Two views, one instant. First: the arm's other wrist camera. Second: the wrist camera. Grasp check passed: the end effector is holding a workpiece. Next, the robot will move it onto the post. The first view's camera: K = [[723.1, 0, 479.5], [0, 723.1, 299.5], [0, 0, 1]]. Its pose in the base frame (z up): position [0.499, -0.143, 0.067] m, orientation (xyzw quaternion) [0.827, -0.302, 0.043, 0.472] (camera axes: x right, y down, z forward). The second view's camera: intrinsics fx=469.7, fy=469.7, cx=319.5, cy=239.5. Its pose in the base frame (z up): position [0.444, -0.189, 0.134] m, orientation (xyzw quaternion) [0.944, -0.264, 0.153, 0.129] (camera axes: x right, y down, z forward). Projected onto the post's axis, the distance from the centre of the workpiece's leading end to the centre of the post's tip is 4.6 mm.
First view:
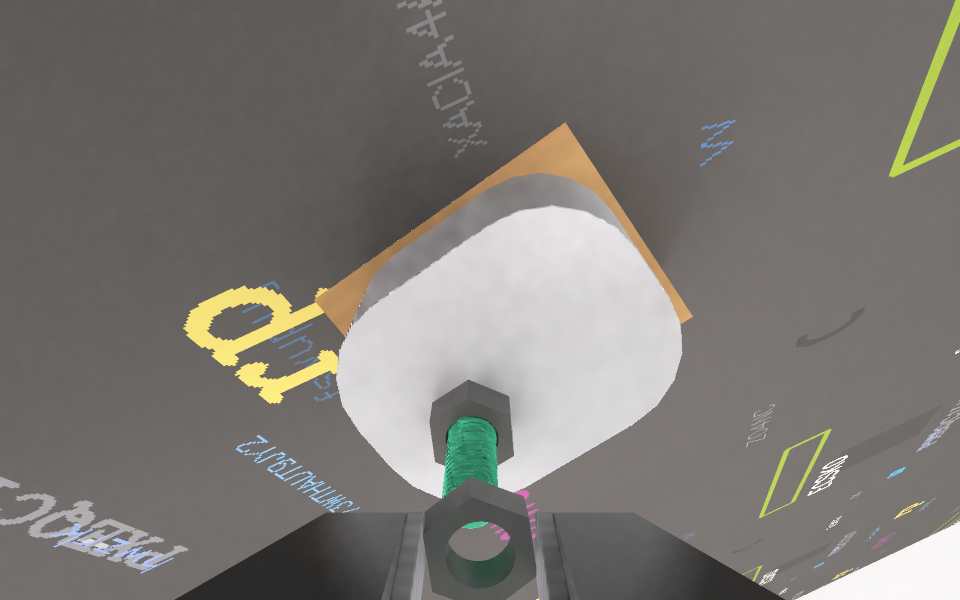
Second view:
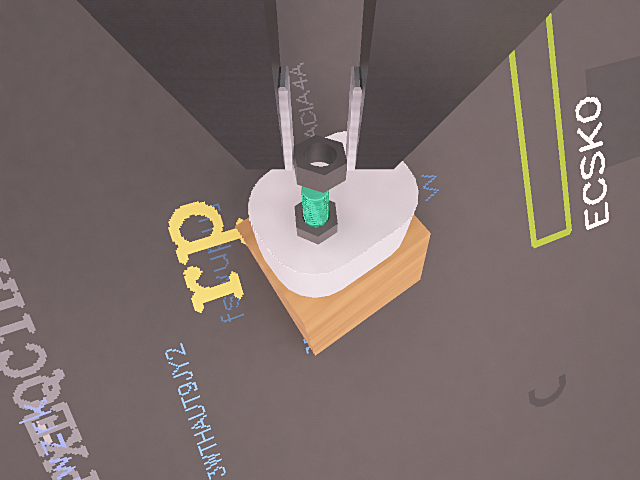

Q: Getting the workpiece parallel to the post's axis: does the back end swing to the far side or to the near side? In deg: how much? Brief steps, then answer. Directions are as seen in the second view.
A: Leading end at (319, 173)
10 mm back along its center line: (321, 134)
If it were straight, that would be at (318, 144)
The difference has a component of 10.7 px to the far side
At about 4.65 px/mm, that's 10.7 / 4.65 = 2.3 mm
Its back end leans asin(2.3 / 10) = 13° that way, so its leading end points to the near side
So: near side, 13 degrees
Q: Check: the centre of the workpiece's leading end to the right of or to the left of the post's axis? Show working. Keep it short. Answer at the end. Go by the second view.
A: Leading end at (319, 173), post at (314, 187)
Gap along the axis ≈ 4.6 mm
Pushed straight on, it lands at (319, 184)
Its miss has a component of 4.6 px right
Scale that way ≈ 4.82 px/mm
Offset = 4.6 / 4.82 = 1.0 mm
So: right
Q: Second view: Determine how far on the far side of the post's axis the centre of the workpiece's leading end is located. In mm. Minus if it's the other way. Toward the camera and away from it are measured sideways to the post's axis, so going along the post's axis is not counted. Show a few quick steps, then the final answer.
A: The second view: leading end at (319, 173), post at (314, 187)
The first view: leading end at (478, 529), post at (469, 506)
Let g be the gap along the axis, d the offset away from the second view's camera, and s the offset to the right in the second view
s ≈ 0.9 mm
In the second view it looks 2.8 mm out along the axis: 0.49 g + 0.87 d - 0.01 s = 2.8
In the first view it looks 2.2 mm out along the axis: 0.6 g - 0.8 d - 0.05 s = 2.2
Solving: g = 4.6 mm, d = 0.6 mm
So: +0.6
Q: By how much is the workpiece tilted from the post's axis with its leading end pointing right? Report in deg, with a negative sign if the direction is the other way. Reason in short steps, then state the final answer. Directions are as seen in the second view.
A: Leading end at (319, 173)
10 mm back along its center line: (321, 134)
If it were straight, that would be at (318, 144)
The difference has a component of 2.8 px right
At about 5.55 px/mm, that's 2.8 / 5.55 = 0.5 mm
Its back end leans asin(0.5 / 10) = 3° that way, so its leading end points left
So: -3
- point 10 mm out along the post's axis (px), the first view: (467, 575)
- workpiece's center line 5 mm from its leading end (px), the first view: (480, 554)
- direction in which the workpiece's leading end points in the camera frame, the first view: [-0.04, -0.13, 0.99]
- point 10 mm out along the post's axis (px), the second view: (314, 161)
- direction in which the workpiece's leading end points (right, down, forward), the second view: [-0.04, 0.59, 0.81]
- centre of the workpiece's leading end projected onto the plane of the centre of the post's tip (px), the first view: (478, 500)
